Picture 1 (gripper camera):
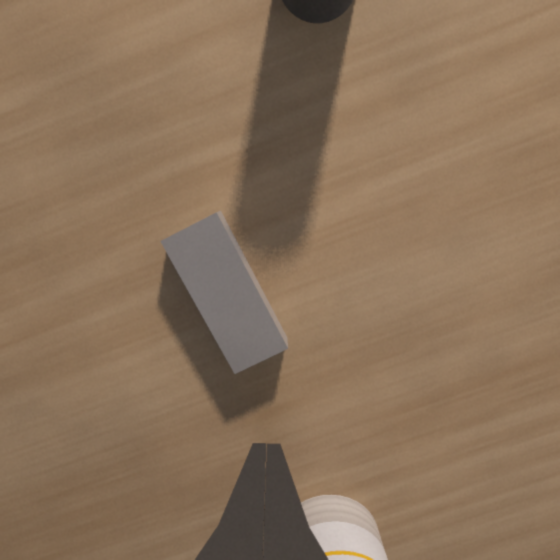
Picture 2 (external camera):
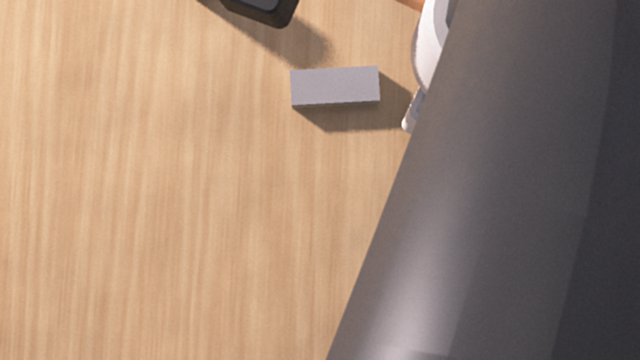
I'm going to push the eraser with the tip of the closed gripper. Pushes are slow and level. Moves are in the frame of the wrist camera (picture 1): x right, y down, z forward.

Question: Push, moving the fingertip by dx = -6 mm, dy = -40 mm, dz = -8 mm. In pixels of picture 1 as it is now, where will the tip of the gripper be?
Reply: [248, 353]

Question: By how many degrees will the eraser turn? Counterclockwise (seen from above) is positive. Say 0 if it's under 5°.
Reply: 0

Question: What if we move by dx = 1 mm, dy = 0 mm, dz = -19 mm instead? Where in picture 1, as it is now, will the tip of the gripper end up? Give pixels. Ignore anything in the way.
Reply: [267, 473]

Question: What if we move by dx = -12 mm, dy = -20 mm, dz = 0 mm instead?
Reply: [235, 400]

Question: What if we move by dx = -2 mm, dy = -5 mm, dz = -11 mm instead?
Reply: [259, 451]

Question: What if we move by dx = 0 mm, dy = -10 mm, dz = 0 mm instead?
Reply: [266, 425]

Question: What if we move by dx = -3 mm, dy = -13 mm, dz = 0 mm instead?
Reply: [258, 420]
